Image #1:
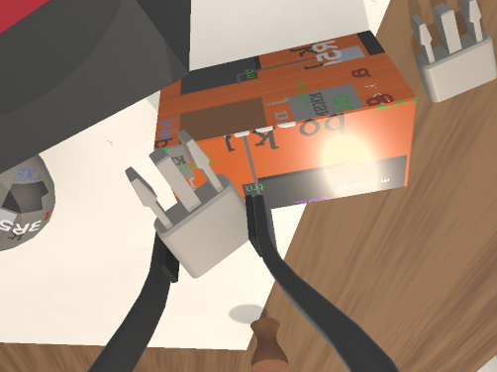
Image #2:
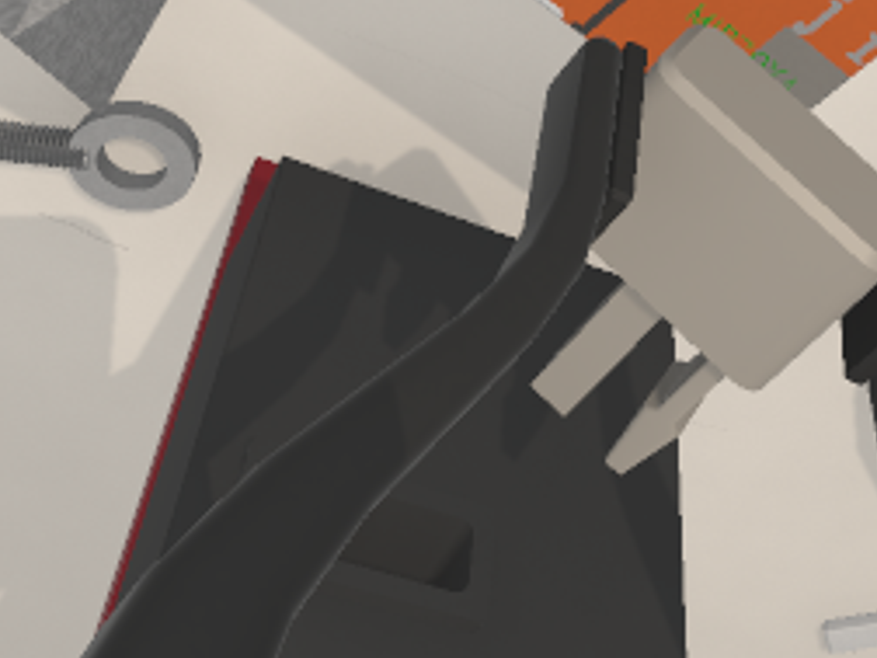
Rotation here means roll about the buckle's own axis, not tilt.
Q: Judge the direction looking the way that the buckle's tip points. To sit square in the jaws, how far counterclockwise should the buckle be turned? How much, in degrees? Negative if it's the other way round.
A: 26

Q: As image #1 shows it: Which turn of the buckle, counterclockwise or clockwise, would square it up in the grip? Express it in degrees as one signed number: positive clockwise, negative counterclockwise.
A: 26

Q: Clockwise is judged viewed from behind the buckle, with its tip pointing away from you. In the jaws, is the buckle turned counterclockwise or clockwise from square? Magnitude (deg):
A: Clockwise, 26°

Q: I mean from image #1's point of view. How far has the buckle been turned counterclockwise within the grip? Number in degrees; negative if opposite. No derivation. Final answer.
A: 26
